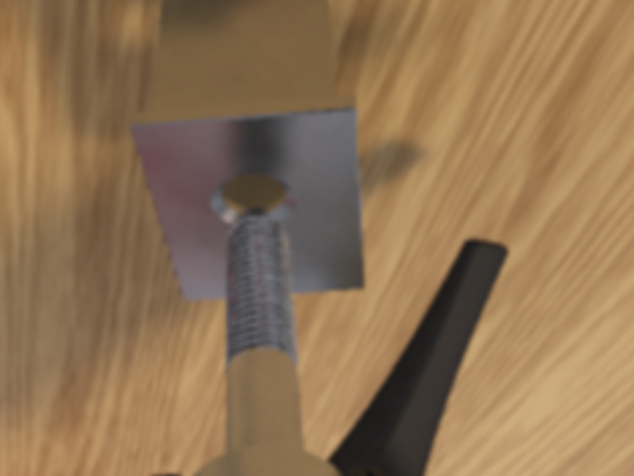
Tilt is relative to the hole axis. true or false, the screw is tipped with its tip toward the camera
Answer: false
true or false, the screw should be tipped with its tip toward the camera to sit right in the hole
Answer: true
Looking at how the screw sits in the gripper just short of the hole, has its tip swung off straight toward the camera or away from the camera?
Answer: Its tip has swung 17° away from the camera.
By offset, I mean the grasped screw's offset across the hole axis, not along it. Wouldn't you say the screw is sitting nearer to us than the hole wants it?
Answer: No
